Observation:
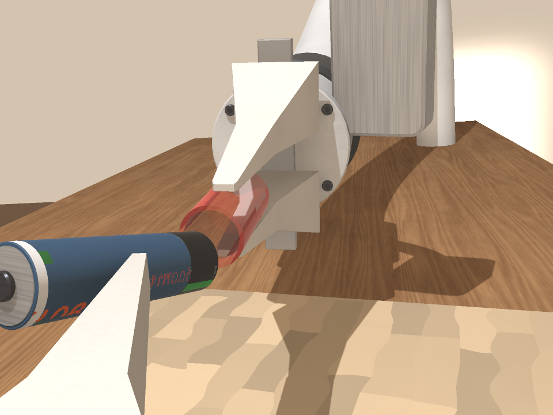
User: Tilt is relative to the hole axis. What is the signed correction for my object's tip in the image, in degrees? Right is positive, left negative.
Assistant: -20°

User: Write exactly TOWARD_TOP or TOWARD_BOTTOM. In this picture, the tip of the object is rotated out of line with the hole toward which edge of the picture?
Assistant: TOWARD_BOTTOM

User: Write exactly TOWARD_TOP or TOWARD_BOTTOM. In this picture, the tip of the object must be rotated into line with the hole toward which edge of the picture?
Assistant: TOWARD_TOP

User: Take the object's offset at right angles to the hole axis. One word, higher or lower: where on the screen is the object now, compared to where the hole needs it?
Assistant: lower
